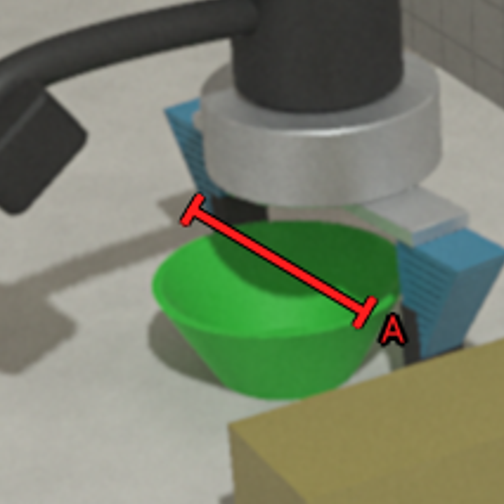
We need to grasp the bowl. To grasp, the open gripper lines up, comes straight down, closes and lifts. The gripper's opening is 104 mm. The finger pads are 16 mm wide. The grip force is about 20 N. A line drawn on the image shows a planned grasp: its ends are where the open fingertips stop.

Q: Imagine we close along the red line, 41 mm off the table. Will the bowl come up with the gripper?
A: No.
